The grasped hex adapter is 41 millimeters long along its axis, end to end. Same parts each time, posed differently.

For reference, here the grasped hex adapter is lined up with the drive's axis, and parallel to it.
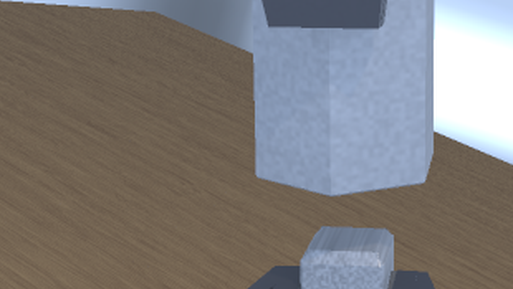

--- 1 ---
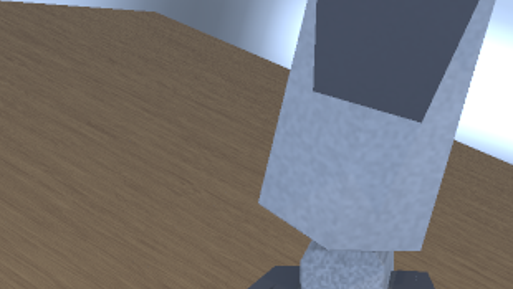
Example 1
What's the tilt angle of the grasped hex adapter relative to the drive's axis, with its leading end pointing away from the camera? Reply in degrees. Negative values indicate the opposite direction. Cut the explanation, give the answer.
+8.9
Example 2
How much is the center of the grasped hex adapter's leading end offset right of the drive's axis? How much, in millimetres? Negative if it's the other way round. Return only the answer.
-0.1
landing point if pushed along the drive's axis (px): (347, 238)
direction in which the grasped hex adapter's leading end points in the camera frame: [-0.26, 0.93, 0.27]

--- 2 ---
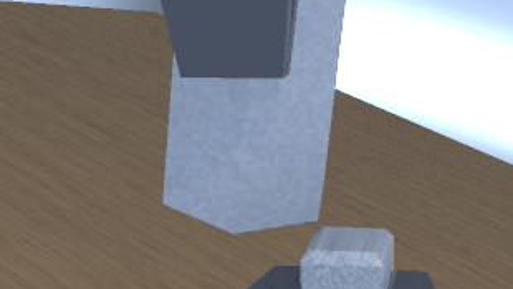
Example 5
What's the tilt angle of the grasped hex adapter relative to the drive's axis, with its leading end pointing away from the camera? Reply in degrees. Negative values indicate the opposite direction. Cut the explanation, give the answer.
+7.6
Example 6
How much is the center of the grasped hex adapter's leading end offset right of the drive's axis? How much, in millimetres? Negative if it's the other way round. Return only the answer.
-16.0
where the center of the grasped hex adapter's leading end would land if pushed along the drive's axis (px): (247, 208)
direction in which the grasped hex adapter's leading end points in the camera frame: [-0.14, 0.96, 0.26]
